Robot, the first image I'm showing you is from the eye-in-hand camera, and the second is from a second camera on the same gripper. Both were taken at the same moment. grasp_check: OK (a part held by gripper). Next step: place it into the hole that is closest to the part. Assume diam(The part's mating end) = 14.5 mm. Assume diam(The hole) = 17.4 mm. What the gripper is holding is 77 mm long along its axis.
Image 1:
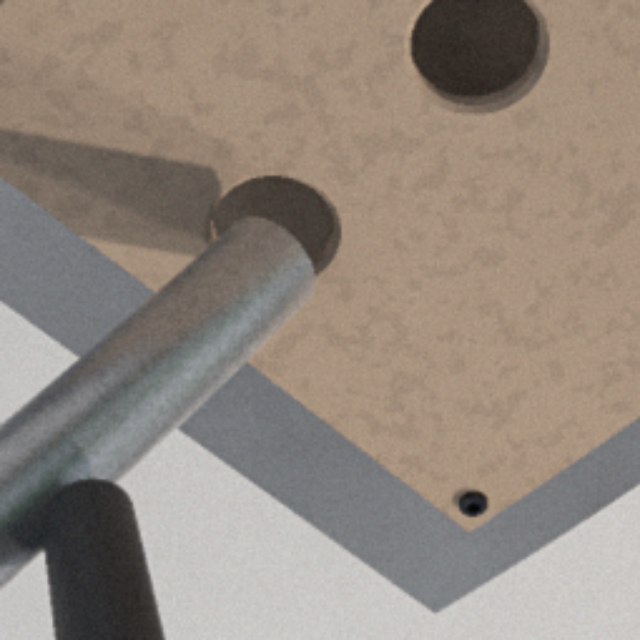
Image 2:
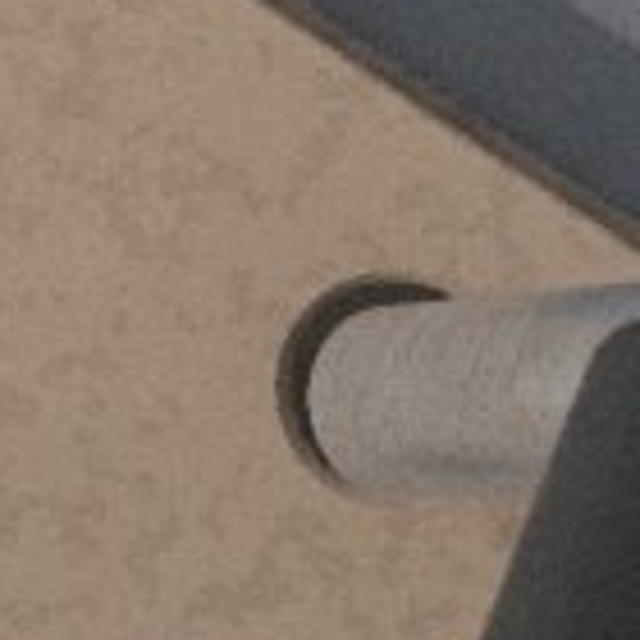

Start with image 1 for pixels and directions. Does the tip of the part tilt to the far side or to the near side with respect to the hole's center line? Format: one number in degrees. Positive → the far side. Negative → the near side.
-7

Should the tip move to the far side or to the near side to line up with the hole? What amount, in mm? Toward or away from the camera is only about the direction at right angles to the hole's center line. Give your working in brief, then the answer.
Tip at (271,262), hole at (272,232)
Gap along the axis ≈ 6.6 mm
Pushed straight in, it lands at (272,235)
Its miss has a component of 3.0 px to the far side
Scale that way ≈ 5.99 px/mm
Offset = 3.0 / 5.99 = 0.5 mm
So: near side, 0.5 mm

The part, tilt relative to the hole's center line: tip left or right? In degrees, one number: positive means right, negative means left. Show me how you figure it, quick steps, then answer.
Tip at (271,262)
50 mm back along its center line: (15,492)
If it were straight, that would be at (254,534)
The difference has a component of 250.2 px left
At about 8.98 px/mm, that's 250.2 / 8.98 = 27.9 mm
Its rear end leans asin(27.9 / 50) = 34° that way, so its tip points right
So: +34
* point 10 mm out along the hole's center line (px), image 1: (271,274)
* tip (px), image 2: (393,401)
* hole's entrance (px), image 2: (396,391)
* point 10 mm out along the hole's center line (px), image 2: (392,417)
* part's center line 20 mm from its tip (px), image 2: (538,396)
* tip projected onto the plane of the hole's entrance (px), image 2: (395,385)

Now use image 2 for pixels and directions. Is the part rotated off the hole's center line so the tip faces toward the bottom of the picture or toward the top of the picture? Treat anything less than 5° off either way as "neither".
down

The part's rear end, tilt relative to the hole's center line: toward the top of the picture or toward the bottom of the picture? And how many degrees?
up, 10°
